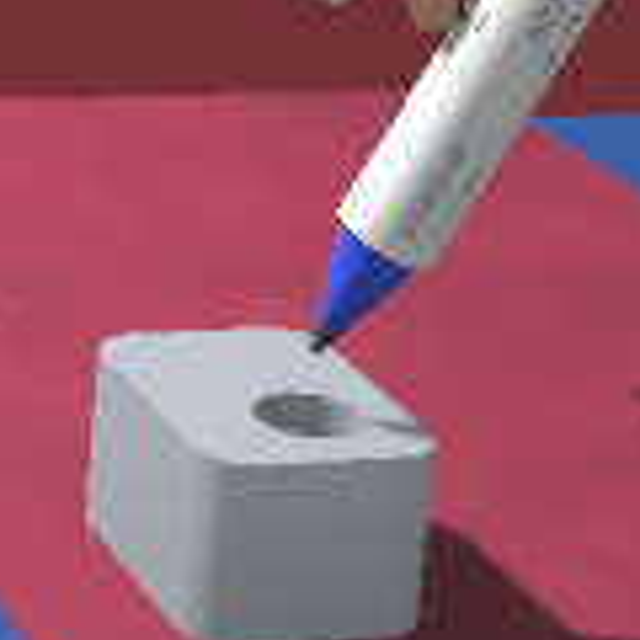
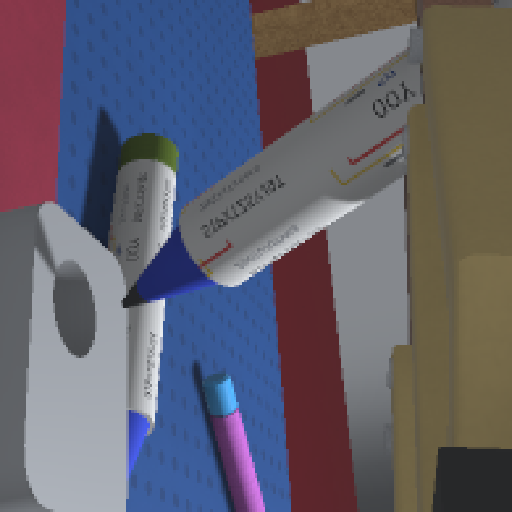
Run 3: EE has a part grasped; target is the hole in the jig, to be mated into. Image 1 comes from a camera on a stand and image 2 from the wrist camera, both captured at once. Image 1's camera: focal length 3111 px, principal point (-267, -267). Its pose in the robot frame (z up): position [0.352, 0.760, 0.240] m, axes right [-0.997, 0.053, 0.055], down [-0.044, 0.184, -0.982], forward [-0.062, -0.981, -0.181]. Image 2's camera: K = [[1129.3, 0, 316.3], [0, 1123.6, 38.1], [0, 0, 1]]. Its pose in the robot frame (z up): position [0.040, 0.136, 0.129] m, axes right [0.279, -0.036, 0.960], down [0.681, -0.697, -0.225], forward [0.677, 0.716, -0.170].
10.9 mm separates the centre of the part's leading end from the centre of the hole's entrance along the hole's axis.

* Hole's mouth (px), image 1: (308, 415)
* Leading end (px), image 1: (313, 351)
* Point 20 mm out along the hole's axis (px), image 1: (319, 305)
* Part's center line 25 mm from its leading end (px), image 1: (388, 233)
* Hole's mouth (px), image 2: (75, 307)
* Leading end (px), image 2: (124, 304)
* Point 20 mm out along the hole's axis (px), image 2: (169, 289)
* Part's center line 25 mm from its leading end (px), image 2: (216, 241)
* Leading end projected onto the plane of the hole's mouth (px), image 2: (73, 314)
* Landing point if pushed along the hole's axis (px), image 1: (308, 411)
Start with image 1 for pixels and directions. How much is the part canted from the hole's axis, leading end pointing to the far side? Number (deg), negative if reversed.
0
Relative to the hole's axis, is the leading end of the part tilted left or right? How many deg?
25 deg left
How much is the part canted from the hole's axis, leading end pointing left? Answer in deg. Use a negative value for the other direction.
25
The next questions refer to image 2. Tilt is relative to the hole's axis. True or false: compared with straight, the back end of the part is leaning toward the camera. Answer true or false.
true
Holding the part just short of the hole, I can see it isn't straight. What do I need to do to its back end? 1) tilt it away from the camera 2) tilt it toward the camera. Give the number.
1
